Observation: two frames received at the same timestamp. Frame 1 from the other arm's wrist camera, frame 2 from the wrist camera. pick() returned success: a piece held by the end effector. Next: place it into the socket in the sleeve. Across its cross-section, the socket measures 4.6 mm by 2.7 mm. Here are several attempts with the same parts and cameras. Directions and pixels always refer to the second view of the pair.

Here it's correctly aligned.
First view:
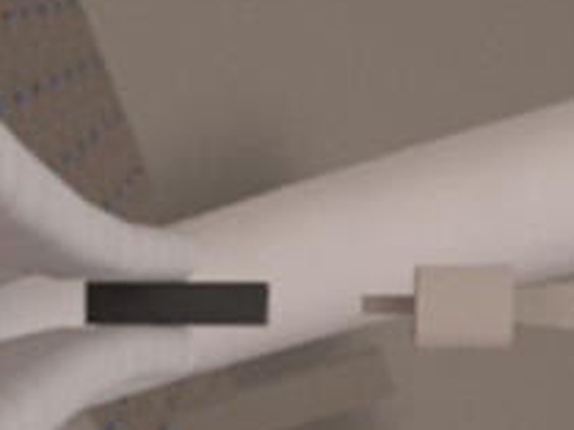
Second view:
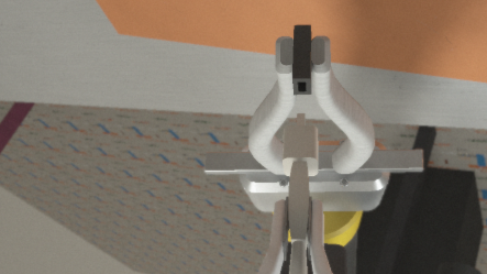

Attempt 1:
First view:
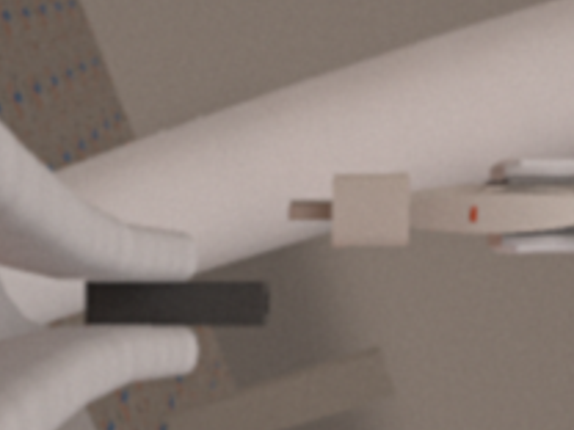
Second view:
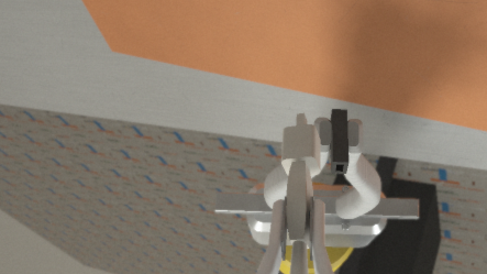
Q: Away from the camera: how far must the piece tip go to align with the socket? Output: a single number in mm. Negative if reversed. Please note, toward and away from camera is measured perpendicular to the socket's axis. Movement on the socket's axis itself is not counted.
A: 30.4

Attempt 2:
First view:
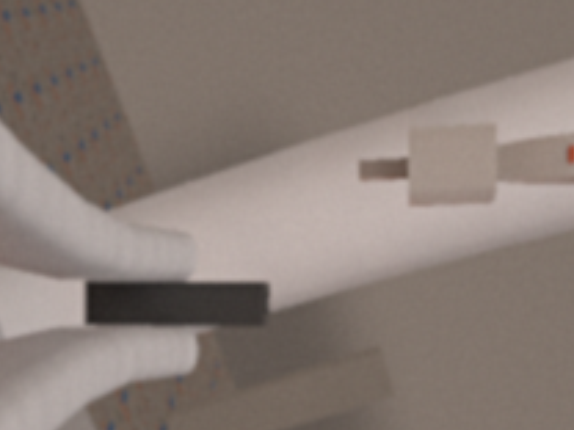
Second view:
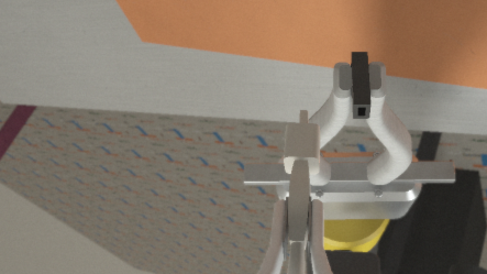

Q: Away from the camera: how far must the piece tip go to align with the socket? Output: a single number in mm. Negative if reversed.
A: 14.2

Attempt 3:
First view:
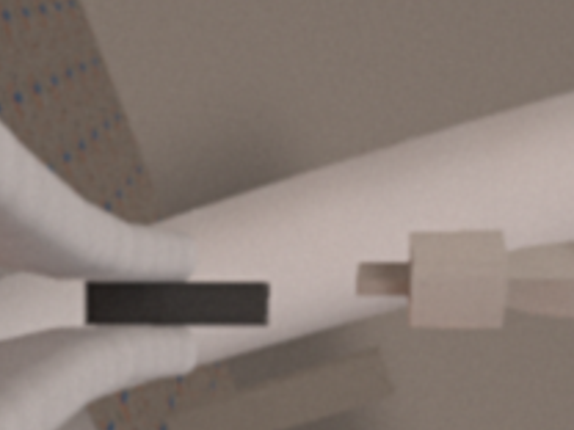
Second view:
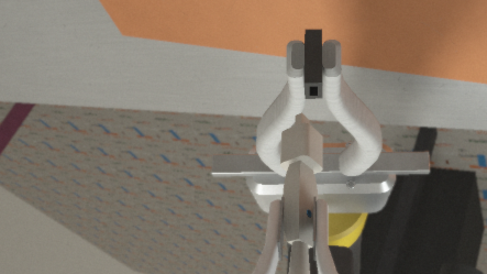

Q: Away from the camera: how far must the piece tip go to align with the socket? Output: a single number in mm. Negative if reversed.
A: 1.1
